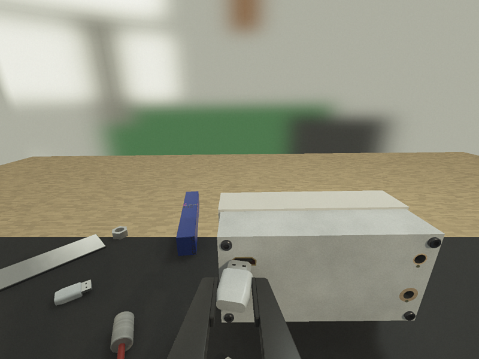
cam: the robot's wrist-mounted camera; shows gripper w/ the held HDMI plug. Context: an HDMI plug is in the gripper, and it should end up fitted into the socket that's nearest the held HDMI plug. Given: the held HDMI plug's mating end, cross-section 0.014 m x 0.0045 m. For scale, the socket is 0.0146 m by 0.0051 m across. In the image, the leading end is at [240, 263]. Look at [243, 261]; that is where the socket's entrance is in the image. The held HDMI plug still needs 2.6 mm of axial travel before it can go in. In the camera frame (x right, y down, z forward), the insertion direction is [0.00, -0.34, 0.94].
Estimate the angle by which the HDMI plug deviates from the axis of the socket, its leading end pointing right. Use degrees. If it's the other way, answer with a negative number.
10

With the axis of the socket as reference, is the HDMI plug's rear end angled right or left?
left

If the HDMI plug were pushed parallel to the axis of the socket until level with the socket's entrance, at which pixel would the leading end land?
[240, 260]

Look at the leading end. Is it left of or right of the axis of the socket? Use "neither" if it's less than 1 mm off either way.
left

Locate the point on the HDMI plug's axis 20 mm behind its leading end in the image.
[234, 289]

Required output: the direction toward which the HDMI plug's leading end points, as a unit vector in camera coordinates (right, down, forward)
[0.17, -0.37, 0.91]

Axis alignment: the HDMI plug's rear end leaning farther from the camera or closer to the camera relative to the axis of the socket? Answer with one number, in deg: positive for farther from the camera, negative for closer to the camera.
2
